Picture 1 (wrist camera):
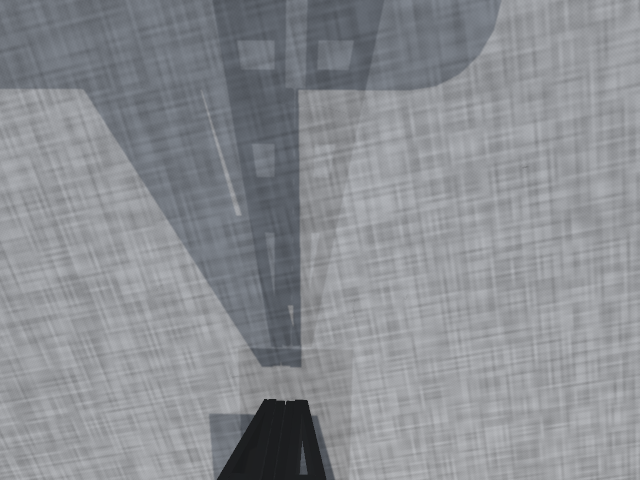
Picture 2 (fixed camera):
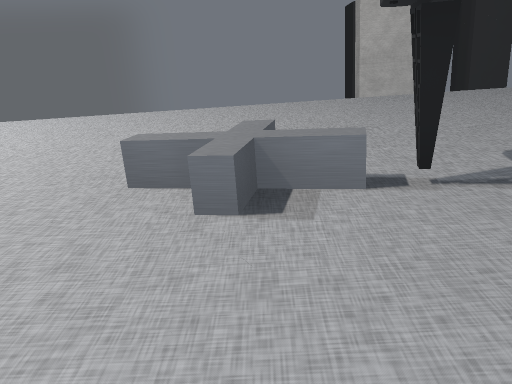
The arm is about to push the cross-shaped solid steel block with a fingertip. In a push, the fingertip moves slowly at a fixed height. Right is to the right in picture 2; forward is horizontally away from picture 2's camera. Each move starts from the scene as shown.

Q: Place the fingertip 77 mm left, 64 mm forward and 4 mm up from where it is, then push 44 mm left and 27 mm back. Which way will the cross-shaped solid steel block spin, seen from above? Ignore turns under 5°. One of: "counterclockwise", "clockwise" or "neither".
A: counterclockwise

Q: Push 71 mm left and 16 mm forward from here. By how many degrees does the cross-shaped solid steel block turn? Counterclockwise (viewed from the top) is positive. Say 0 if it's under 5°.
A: 0

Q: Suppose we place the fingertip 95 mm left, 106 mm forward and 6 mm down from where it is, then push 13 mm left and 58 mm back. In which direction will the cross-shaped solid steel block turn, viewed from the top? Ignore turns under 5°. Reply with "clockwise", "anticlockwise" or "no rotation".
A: no rotation

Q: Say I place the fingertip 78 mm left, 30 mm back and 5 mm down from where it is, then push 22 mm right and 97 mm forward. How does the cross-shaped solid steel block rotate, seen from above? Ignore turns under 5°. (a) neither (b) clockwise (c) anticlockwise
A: c

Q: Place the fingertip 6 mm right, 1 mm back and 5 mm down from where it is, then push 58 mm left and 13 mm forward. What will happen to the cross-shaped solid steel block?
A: It slides along with almost no turn.

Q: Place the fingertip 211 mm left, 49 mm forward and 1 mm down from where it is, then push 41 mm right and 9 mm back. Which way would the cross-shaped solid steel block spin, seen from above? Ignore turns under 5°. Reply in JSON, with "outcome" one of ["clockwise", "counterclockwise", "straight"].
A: {"outcome": "straight"}
